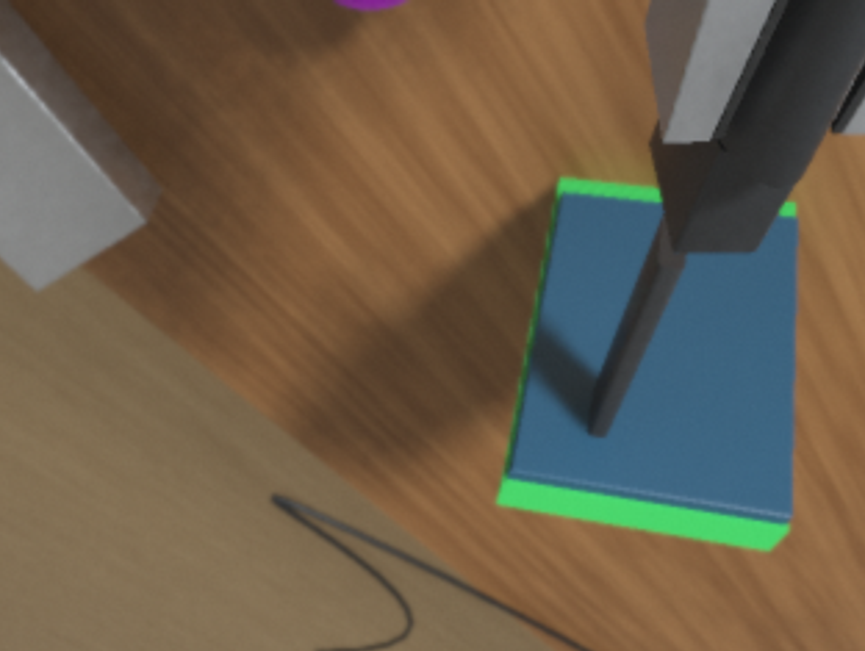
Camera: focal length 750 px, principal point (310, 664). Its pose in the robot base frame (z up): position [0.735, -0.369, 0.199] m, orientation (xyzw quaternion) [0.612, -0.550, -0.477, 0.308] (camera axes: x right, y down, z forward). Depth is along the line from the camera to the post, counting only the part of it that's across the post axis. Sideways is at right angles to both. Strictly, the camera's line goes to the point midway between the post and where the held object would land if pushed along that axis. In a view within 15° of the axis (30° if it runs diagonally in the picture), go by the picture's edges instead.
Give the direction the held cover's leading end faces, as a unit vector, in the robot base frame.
[-1.00, 0.04, 0.00]
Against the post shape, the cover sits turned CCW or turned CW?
CCW
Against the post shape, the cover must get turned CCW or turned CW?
CW
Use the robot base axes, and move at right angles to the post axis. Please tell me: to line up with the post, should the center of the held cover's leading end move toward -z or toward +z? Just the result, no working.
-z
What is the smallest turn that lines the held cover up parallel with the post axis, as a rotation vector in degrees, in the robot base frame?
[0, 0, 2]
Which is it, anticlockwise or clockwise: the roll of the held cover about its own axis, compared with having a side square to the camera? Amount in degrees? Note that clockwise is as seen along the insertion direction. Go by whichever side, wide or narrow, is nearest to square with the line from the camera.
27 degrees anticlockwise
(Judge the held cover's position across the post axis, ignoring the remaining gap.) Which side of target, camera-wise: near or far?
Near.
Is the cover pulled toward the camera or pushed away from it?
pulled
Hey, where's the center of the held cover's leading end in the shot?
(699, 196)
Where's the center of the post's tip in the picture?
(674, 238)
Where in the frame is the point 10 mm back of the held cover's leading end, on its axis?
(744, 102)
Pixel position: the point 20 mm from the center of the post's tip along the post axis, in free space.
(730, 108)
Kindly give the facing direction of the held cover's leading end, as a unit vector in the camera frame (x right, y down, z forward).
[0.03, 0.37, 0.93]
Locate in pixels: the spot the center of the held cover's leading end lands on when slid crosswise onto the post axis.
(763, 29)
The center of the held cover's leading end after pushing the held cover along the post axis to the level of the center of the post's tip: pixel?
(617, 383)
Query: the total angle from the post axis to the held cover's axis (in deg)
2
